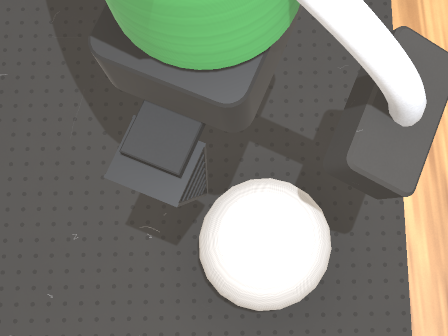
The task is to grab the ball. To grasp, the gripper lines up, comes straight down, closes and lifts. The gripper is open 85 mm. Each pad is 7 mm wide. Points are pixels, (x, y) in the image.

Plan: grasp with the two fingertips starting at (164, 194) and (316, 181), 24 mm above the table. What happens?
It slips out as the fingers close.
